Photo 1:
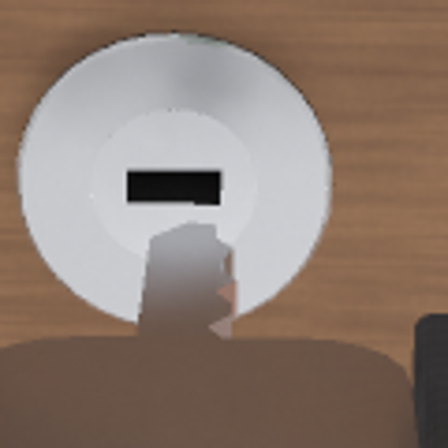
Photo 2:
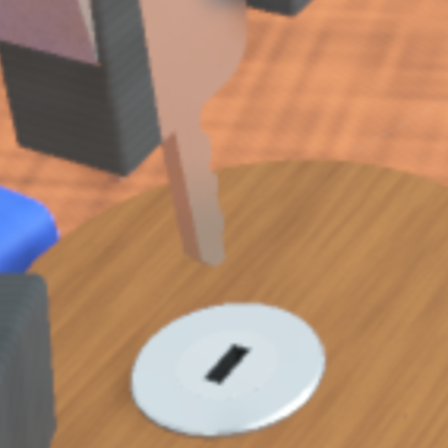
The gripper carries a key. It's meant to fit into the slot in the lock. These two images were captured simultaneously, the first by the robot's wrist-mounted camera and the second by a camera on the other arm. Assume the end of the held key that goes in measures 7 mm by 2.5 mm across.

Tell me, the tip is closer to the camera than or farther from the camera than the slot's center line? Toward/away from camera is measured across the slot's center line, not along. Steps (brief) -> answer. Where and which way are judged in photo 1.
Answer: Photo 1: tip at x=200, y=239, slot at x=174, y=186
Photo 2: tip at x=212, y=260, slot at x=227, y=364
Let g be the gap along the axis, d the offset away from photo 1's camera, and s the offset to the right in photo 1
s ≈ 2.4 mm
In photo 1 it looks 3.5 mm out along the axis: 0.36 g + 0.93 d - 0.02 s = 3.5
In photo 2 it looks 13.0 mm out along the axis: 0.76 g - 0.46 d + 0.46 s = 13.0
Solving: g = 14.6 mm, d = -1.8 mm
So: closer
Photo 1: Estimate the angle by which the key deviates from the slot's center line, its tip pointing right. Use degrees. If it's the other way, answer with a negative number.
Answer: 0
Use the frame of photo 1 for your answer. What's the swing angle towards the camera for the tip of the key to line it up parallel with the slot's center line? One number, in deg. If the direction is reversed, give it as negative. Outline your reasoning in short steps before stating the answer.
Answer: Tip at x=200, y=239
30 mm back along its center line: x=185, y=412
If it were straight, that would be at x=183, y=428
The difference has a component of 15.2 px closer to the camera
At about 14.84 px/mm, that's 15.2 / 14.84 = 1.0 mm
Its back end leans asin(1.0 / 30) = 2° that way, so its tip points farther from the camera
So: 2
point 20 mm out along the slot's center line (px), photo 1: x=161, y=289
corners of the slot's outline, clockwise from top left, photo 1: x=127, y=169, x=221, y=170, x=221, y=204, x=127, y=203
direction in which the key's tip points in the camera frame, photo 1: [-0.03, -0.29, 0.96]
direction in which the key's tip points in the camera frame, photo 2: [0.09, 0.84, 0.53]
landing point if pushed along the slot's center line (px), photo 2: x=227, y=348
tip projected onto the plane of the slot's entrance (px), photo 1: x=207, y=168
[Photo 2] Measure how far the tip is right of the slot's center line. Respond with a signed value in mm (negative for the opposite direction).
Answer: 0.4
